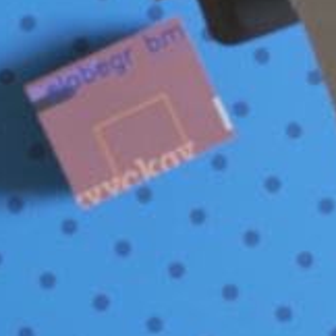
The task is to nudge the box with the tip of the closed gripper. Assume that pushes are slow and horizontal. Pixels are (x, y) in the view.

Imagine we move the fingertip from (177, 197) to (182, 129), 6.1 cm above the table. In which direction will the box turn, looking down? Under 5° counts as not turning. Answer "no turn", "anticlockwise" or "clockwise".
anticlockwise
